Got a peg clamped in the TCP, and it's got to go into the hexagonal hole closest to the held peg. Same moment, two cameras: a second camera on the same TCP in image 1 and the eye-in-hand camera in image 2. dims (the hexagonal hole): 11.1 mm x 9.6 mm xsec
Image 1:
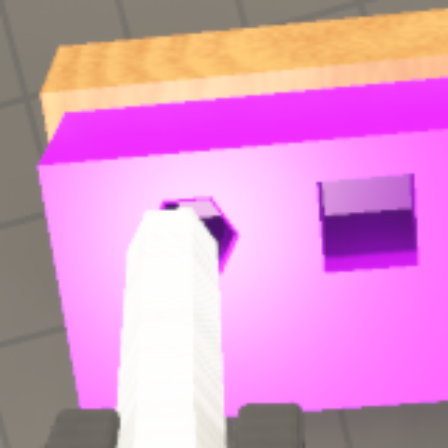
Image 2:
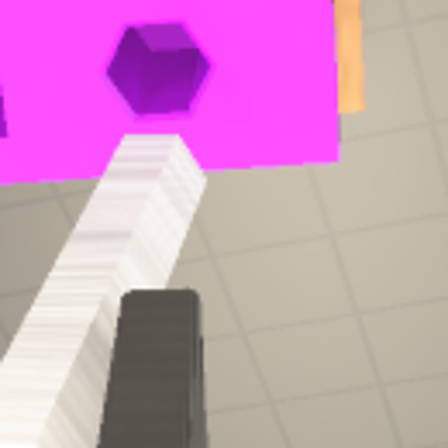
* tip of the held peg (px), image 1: (172,245)
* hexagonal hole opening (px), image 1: (192,239)
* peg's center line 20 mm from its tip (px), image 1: (171,320)
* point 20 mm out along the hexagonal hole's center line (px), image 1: (179,299)
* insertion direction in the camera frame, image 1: [0.05, -0.53, 0.85]
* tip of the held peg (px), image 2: (154,179)
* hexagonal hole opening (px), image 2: (157,71)
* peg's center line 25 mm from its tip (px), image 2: (109,274)
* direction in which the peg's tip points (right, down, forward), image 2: [0.17, -0.47, 0.87]
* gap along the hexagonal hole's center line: 16 mm
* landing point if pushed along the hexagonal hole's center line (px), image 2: (166,120)
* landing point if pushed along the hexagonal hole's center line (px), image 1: (183,199)

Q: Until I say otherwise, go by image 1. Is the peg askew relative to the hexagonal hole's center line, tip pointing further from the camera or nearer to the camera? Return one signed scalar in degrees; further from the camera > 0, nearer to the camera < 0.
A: -1

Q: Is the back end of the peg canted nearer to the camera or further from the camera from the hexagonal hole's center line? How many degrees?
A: further, 1°

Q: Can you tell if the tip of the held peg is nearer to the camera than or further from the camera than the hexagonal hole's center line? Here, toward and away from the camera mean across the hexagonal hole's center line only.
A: nearer

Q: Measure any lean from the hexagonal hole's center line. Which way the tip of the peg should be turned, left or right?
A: It should be turned to the right.
